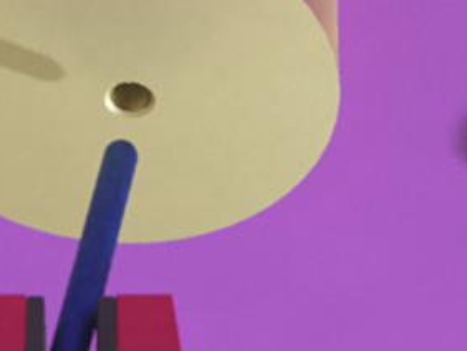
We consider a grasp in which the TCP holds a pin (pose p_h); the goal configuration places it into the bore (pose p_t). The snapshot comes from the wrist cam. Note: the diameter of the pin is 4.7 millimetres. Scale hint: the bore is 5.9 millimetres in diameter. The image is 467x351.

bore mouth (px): [130, 100]
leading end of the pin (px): [124, 144]
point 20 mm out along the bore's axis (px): [117, 216]
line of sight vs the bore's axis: 46°
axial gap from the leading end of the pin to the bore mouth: 7.8 mm
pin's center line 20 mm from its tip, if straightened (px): [110, 266]
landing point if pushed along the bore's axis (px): [128, 101]

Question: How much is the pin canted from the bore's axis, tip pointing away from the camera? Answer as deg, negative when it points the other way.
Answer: 0

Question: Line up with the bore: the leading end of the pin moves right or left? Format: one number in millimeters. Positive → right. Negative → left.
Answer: +0.2

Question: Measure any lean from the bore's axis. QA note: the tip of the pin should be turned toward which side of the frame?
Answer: Left

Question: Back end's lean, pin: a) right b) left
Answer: b
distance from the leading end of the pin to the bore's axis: 0.3 mm
